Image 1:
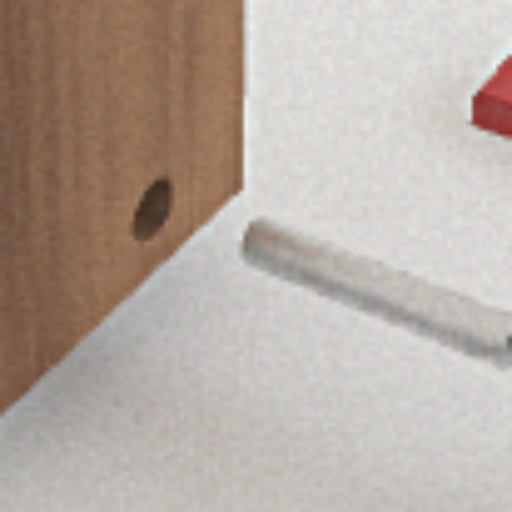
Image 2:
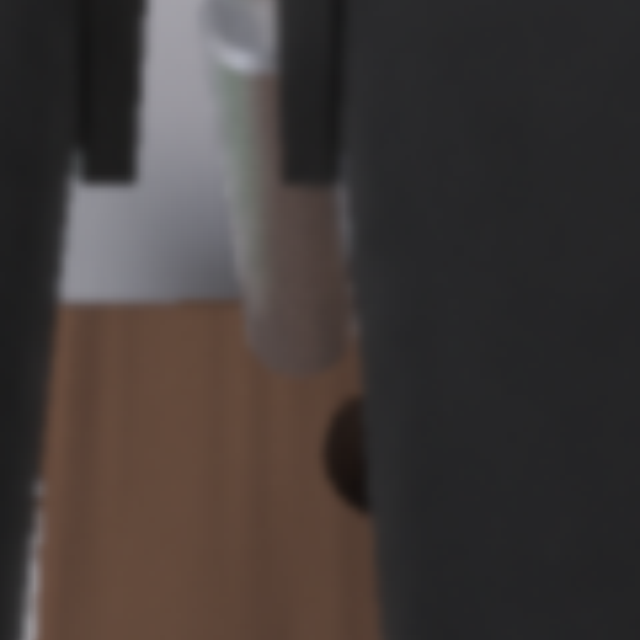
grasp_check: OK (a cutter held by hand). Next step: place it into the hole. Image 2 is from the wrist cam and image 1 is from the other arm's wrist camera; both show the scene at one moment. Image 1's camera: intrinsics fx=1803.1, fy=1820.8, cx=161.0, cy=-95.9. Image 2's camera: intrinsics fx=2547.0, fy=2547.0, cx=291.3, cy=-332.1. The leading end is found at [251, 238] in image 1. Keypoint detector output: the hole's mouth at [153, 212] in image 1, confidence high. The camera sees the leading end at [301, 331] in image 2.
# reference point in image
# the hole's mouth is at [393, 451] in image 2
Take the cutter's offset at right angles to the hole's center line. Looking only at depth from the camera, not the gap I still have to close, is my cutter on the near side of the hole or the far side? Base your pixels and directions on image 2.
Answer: It's on the far side.

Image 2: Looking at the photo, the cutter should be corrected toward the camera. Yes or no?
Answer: Yes

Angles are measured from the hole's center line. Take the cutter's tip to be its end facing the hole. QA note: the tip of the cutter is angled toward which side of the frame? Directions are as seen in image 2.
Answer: Right

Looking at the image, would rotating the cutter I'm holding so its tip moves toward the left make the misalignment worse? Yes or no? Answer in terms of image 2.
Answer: No
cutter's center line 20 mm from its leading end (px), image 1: [394, 296]
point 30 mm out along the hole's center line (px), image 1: [360, 306]
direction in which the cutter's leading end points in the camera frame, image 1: [-0.84, -0.26, 0.47]
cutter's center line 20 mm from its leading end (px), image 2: [281, 167]
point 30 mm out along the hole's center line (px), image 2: [406, 221]
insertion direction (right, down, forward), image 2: [0.01, 0.65, 0.76]
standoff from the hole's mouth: 11.0 mm
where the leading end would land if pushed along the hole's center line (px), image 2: [302, 409]
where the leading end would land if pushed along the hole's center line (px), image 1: [179, 206]

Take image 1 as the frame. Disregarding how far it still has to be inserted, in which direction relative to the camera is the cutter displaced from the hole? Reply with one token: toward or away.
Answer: away

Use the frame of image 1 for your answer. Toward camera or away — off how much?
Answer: 6.1 mm away from the camera.
